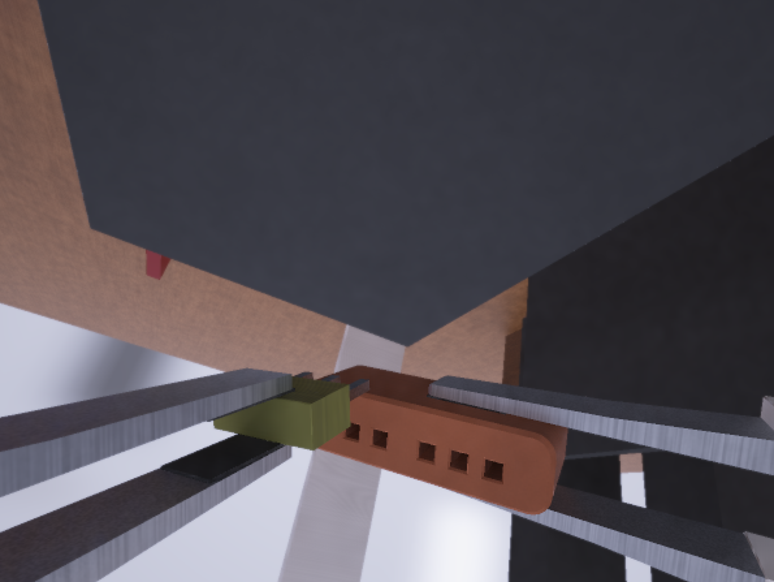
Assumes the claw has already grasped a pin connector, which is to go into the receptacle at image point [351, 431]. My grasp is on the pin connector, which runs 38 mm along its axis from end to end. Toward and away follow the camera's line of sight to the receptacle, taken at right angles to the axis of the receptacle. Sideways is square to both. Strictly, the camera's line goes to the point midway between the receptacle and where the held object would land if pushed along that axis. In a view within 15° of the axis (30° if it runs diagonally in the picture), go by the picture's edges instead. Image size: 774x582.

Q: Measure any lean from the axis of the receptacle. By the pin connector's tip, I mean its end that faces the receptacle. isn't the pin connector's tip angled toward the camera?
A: yes
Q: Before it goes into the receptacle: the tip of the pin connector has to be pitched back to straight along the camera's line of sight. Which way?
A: Away from the lens
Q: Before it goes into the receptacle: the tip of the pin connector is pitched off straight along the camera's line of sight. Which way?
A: Toward the lens
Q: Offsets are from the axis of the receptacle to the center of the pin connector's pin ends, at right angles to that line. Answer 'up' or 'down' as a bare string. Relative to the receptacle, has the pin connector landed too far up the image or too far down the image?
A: up
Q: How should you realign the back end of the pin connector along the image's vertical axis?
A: Tilt it up
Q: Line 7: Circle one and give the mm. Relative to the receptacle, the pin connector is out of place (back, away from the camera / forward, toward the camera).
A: Forward, toward the camera, 11 mm
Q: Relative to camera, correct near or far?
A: Far
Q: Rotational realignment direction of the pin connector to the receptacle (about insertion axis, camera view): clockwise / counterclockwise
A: clockwise
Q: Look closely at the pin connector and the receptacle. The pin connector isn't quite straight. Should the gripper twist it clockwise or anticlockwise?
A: clockwise
